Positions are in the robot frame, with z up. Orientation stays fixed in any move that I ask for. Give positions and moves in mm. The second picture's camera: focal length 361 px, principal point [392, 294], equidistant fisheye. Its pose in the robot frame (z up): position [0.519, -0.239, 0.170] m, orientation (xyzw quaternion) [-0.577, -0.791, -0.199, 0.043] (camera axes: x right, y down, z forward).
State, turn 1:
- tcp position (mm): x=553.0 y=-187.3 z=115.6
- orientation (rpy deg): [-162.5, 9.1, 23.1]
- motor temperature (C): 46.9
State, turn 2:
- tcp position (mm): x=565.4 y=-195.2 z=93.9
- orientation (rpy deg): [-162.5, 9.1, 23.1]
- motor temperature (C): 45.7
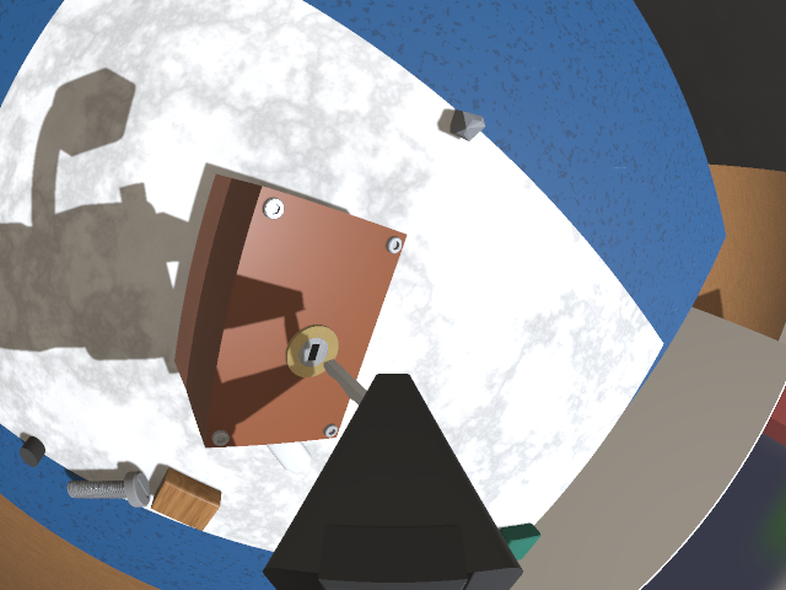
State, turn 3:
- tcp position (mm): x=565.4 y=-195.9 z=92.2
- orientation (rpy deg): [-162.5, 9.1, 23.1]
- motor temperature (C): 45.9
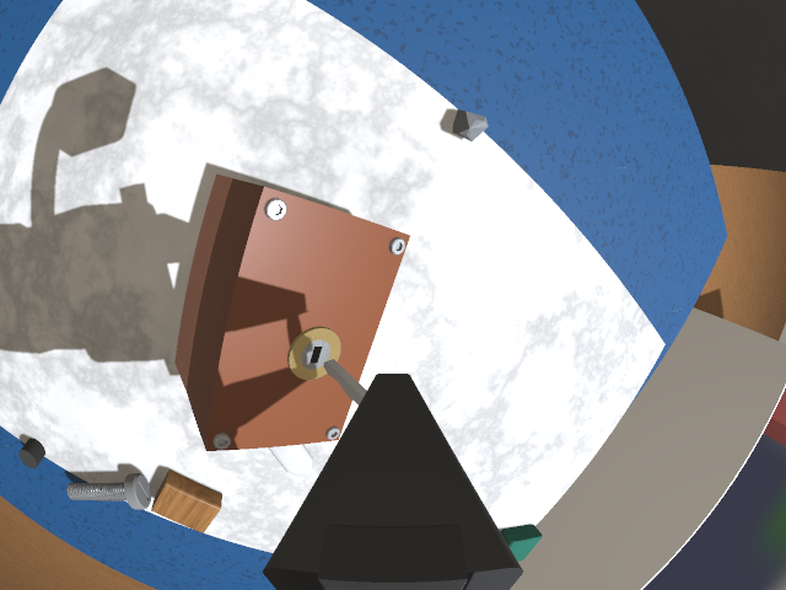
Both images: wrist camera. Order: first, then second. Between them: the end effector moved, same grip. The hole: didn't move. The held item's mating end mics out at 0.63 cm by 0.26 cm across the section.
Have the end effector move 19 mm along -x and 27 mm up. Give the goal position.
x=546.4 y=-195.9 z=119.2

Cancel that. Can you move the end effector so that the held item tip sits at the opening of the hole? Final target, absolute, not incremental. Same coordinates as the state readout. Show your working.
Now at x=565.4 y=-195.9 z=92.2
Move by x=2.7 y=-1.9 z=-11.7
x: 565.4 + 2.7 = 568.1
y: -195.9 - 1.9 = -197.8
z: 92.2 - 11.7 = 80.5
=> x=568.1 y=-197.8 z=80.5
